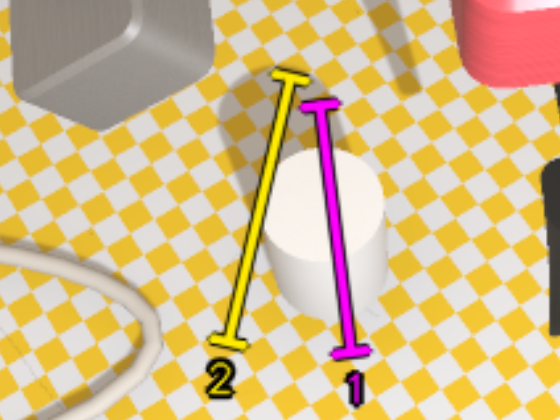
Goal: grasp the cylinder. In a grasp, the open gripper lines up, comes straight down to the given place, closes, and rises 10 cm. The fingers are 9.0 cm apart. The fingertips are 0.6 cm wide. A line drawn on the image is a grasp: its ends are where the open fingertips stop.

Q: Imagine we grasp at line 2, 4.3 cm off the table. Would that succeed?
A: No
